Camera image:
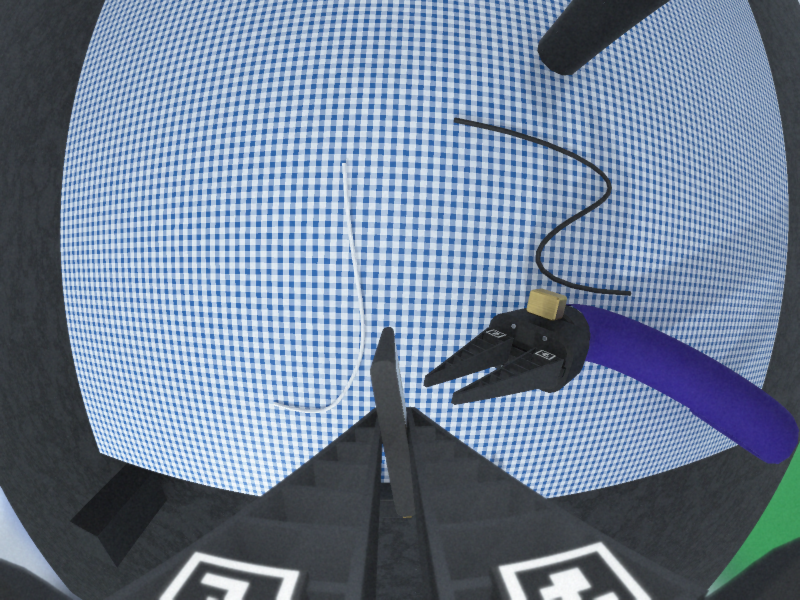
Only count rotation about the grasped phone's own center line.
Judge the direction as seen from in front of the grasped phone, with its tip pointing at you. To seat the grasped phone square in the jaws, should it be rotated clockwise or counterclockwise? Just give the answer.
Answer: Counterclockwise
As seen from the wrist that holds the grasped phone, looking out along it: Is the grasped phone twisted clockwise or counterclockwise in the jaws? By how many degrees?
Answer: Counterclockwise, 7.7°
